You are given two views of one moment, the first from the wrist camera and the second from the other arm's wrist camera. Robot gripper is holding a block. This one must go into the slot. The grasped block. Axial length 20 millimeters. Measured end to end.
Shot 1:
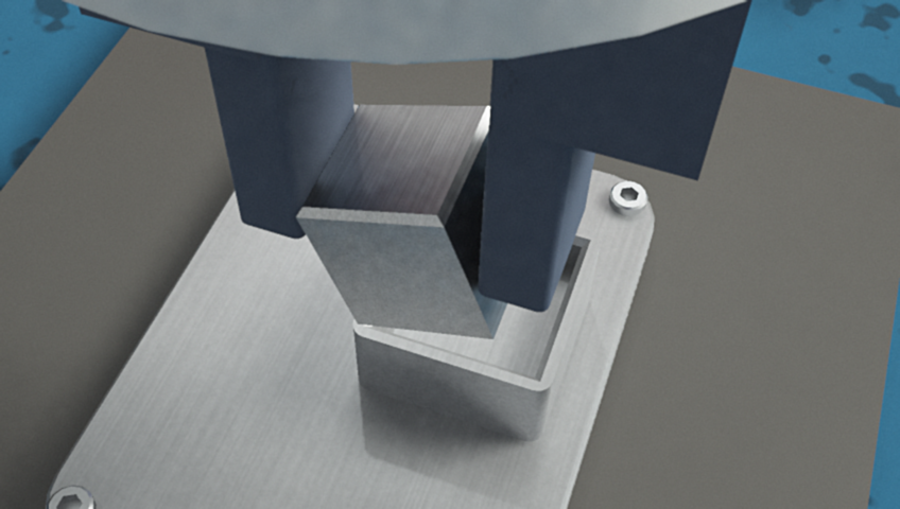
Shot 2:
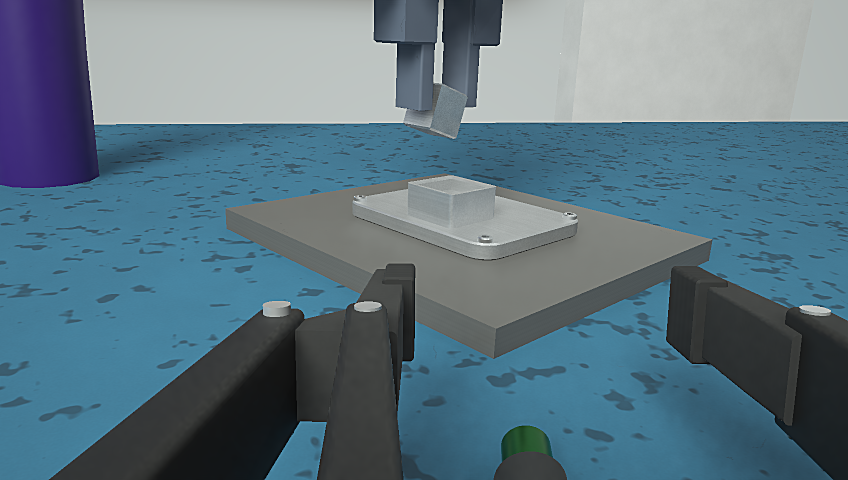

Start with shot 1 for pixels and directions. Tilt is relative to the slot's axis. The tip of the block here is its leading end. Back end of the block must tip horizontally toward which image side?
Right

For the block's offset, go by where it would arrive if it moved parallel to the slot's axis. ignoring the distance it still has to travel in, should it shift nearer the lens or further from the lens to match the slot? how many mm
further from the lens, 14.7 mm

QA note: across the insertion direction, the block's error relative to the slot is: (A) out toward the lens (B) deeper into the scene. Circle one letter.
A

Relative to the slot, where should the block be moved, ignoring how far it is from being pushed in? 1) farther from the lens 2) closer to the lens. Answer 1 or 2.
1

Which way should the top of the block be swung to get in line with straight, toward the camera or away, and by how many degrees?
Toward the camera, 5.2°

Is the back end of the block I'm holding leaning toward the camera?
No.

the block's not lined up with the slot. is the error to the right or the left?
to the left
